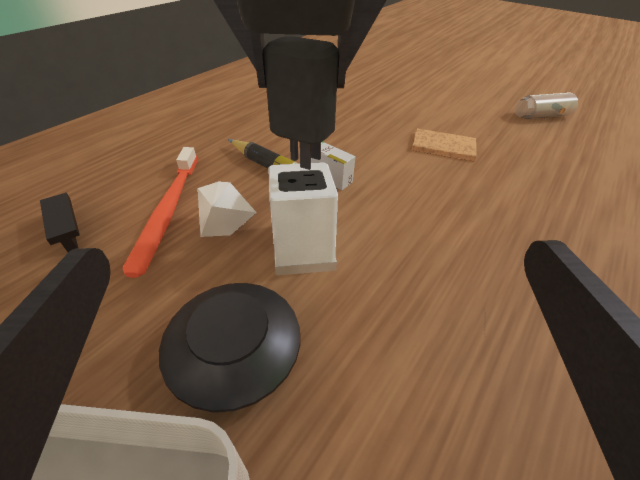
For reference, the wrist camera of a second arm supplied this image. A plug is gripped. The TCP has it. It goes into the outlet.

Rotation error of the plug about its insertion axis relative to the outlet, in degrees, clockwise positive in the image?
+34
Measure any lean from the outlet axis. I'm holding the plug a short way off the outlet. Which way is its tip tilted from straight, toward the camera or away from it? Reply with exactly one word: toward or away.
away
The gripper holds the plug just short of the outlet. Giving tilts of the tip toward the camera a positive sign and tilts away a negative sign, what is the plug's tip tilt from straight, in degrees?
-5°
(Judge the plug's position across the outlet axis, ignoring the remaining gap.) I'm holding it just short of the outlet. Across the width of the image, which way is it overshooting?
To the right.
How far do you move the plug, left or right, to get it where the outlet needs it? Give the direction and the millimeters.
1.2 mm left
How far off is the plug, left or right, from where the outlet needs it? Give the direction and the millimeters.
1.2 mm right
